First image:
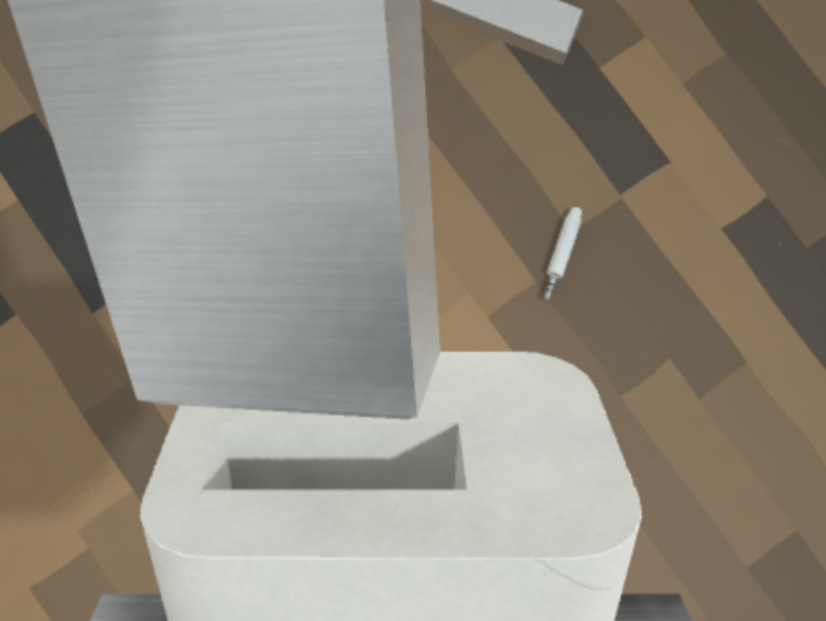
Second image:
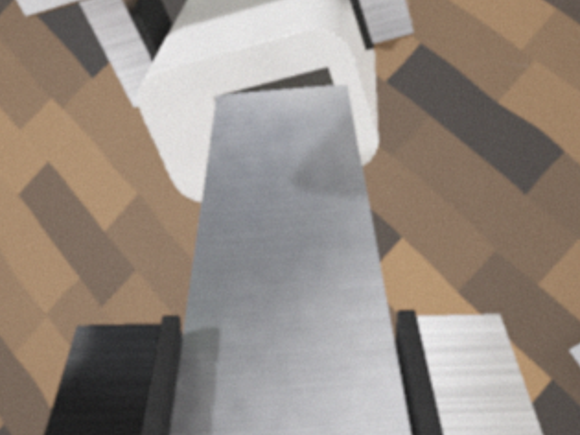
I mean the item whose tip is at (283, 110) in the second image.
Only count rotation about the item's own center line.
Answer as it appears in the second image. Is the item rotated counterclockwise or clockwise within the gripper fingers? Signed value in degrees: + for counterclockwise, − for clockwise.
3.9

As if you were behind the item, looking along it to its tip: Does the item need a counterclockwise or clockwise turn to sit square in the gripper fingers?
Clockwise

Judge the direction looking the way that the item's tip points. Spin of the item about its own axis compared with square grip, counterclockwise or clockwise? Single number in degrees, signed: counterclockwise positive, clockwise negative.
3.9
